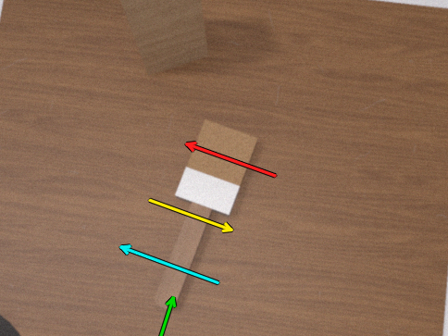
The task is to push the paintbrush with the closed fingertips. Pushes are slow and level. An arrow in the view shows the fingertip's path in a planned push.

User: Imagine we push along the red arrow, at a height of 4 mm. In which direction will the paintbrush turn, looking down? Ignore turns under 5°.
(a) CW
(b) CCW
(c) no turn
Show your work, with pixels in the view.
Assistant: The push goes from (275, 175) to (187, 144).
In the view, it goes mostly left.
The center of mass is at (204, 200).
The push's line passes above the center of mass.
Pushing left, above the center of mass, turns it counterclockwise.
Answer: b
